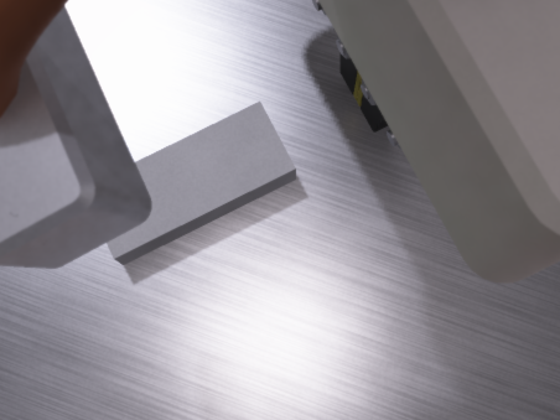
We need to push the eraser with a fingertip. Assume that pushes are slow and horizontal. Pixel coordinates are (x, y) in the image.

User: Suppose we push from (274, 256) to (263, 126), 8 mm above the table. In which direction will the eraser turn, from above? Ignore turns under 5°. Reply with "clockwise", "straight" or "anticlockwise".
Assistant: anticlockwise

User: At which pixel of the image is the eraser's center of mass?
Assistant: (191, 183)

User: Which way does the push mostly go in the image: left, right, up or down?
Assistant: up
